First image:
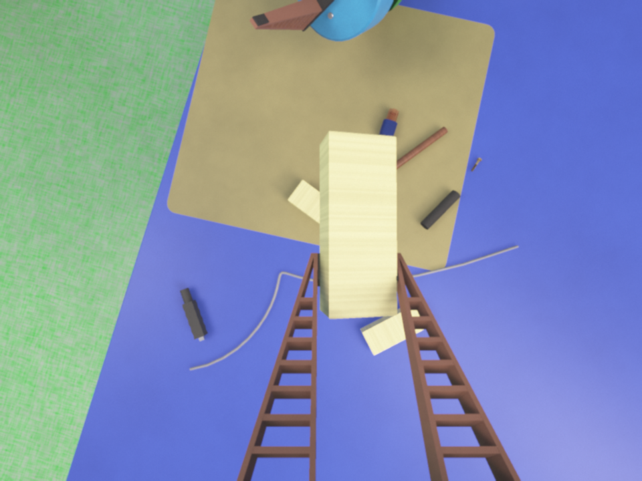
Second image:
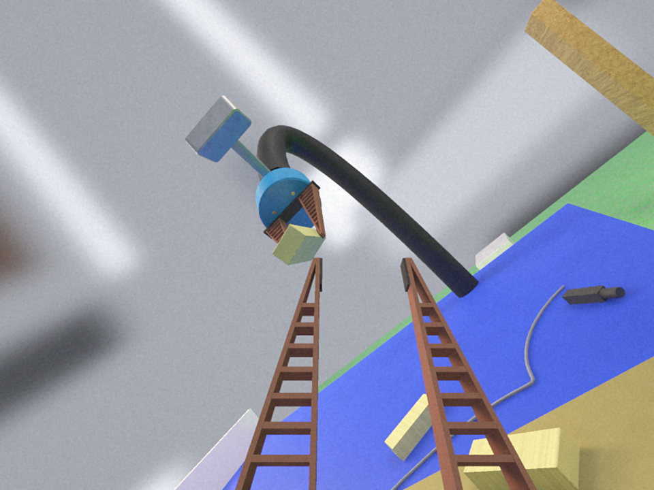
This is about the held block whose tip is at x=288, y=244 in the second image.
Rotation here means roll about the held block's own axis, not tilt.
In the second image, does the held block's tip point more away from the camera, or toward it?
Toward
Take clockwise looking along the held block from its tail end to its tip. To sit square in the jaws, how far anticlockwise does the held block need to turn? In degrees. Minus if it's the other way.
13
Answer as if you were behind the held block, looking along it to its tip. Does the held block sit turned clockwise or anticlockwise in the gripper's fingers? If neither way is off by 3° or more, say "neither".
Clockwise
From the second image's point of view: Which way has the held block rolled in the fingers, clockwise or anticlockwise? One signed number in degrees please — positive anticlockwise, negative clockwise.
13
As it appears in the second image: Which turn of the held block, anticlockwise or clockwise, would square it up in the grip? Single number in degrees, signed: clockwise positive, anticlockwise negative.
13
